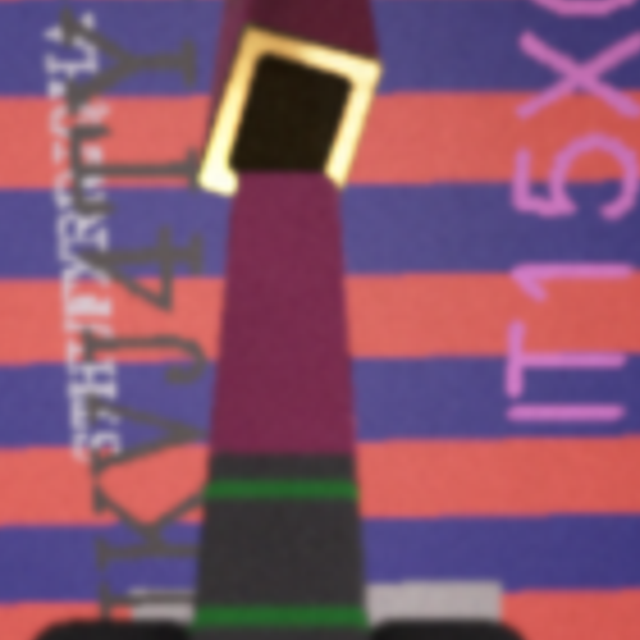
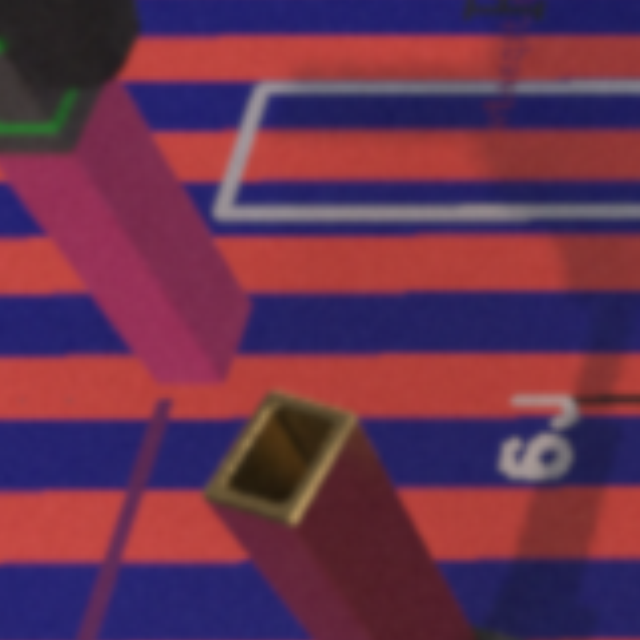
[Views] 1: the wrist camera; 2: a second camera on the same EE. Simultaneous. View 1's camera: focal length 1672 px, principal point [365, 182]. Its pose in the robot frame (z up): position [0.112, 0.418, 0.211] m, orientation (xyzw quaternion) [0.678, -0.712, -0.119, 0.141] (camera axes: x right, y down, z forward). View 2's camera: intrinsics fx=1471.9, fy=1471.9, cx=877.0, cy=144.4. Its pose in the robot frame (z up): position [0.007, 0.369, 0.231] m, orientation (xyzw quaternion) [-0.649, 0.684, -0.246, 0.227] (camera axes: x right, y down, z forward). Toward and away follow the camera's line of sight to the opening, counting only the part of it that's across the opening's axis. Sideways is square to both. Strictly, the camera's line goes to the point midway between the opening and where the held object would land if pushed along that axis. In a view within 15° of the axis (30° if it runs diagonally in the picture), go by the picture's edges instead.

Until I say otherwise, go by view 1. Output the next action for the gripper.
Roll the grasped peg 16° clockwise, as seen from its tail end. Then push it straight in.
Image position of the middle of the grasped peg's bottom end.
[285, 239]
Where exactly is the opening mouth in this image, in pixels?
[289, 125]
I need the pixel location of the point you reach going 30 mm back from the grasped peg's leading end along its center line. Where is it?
[281, 534]
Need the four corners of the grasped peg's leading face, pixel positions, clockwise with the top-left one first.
[232, 170], [339, 172], [335, 305], [232, 304]
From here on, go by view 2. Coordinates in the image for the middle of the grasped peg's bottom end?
[205, 343]
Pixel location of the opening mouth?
[279, 453]
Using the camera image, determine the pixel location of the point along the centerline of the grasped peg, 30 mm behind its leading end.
[54, 113]
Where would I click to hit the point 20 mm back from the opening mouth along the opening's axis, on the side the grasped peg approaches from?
[206, 342]
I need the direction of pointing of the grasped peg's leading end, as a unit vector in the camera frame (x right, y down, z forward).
[-0.01, 0.63, 0.78]
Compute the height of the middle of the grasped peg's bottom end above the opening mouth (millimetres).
19.7 mm
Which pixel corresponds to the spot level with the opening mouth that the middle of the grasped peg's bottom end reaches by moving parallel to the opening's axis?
[277, 452]
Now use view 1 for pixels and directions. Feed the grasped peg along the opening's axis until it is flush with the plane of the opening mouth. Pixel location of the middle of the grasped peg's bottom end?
[286, 124]
